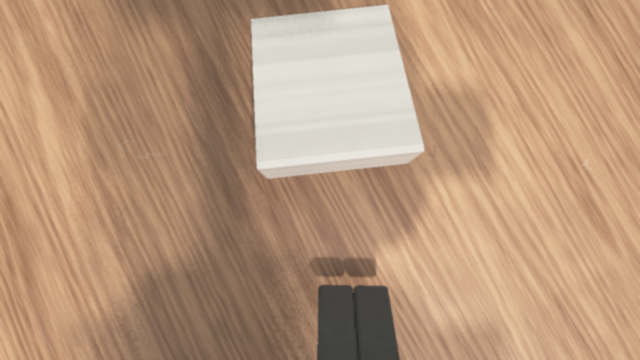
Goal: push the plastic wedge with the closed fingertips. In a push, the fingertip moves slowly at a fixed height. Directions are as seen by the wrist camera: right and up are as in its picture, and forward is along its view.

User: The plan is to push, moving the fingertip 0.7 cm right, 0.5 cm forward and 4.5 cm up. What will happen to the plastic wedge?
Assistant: It slides, and turns counterclockwise by about 5° (seen from above).

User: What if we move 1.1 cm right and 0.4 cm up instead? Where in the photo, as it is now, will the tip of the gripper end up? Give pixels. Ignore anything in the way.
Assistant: [389, 283]

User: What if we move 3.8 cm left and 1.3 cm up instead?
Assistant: [226, 252]

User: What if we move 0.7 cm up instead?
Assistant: [352, 272]
